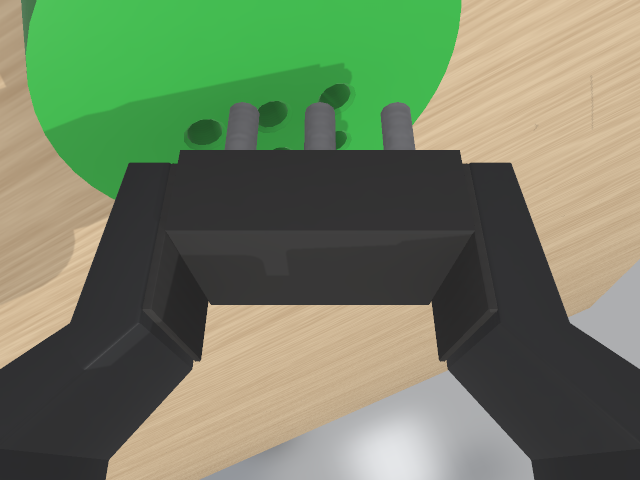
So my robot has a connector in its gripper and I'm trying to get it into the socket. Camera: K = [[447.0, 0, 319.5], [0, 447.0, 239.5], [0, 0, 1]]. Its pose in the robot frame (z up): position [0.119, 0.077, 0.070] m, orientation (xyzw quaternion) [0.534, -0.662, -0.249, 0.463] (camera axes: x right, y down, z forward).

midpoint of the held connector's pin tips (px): (320, 138)
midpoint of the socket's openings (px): (275, 140)
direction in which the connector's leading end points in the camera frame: [0.00, -0.88, 0.48]
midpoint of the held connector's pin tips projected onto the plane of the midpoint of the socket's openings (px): (305, 108)
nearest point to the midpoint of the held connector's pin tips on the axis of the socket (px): (288, 170)
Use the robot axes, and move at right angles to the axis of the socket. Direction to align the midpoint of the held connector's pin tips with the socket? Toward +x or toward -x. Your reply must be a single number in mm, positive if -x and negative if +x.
6.1
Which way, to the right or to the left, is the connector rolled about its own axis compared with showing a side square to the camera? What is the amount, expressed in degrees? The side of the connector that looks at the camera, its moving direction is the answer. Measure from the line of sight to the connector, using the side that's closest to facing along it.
0.0 degrees
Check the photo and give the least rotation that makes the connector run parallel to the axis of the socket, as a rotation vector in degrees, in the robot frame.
[20, 0, 0]
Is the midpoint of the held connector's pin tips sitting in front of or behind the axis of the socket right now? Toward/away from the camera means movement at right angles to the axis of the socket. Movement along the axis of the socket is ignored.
in front
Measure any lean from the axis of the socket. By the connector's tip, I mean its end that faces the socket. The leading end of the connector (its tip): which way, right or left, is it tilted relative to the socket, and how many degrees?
Right, 19.7°
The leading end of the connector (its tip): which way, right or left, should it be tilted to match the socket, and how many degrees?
Left, 19.7°
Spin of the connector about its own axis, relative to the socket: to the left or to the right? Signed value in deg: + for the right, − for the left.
0.0
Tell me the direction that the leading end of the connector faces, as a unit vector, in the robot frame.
[0.00, -0.35, -0.94]
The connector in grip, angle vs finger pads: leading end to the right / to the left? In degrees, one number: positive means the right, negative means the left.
0.0
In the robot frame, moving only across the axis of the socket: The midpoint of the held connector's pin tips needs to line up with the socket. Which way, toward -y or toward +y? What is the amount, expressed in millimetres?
+y, 6.1 mm
